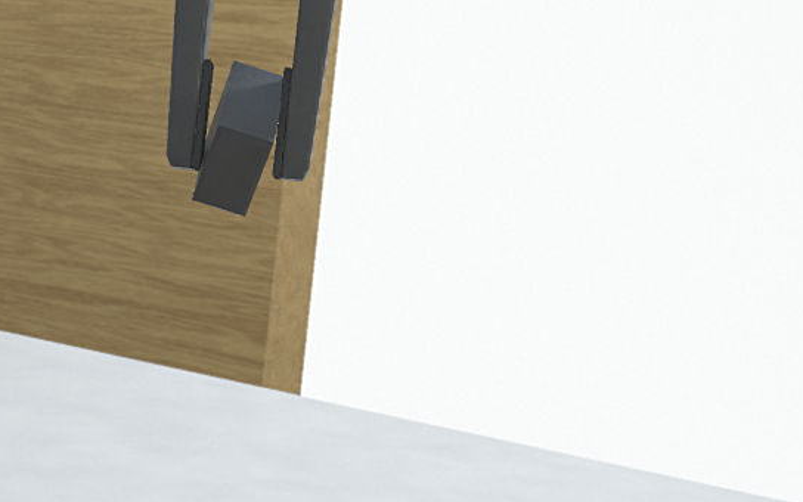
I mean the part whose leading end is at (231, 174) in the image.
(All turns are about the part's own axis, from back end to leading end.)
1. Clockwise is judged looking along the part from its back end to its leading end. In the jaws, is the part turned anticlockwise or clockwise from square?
anticlockwise
